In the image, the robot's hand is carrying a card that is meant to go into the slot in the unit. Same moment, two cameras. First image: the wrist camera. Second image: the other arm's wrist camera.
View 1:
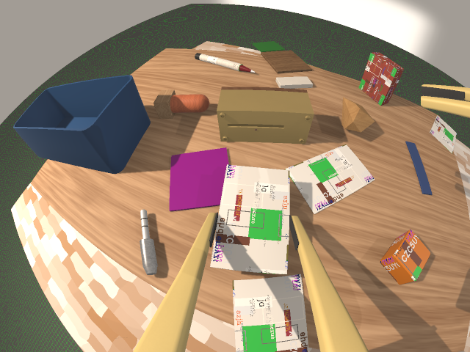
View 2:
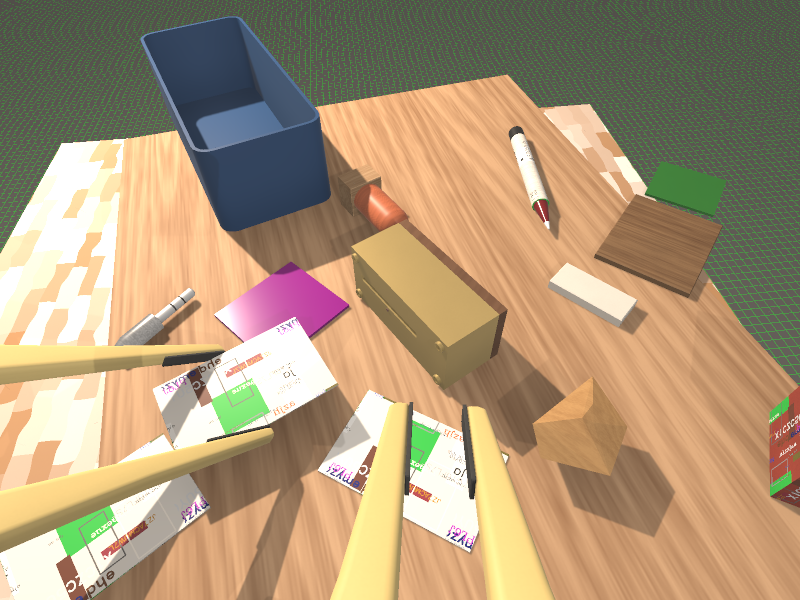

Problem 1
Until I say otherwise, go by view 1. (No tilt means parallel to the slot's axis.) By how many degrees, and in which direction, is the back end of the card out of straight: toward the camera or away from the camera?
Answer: 3°, away from the camera

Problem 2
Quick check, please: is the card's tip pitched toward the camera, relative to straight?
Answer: Yes

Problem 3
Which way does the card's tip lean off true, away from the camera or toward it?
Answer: Toward

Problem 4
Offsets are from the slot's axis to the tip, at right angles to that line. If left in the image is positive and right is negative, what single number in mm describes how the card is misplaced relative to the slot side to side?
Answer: -2.1 mm

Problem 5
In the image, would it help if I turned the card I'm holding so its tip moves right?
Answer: No

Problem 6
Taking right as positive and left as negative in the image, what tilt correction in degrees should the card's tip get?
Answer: -4°

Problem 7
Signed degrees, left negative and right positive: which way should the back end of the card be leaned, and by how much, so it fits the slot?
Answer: +4°
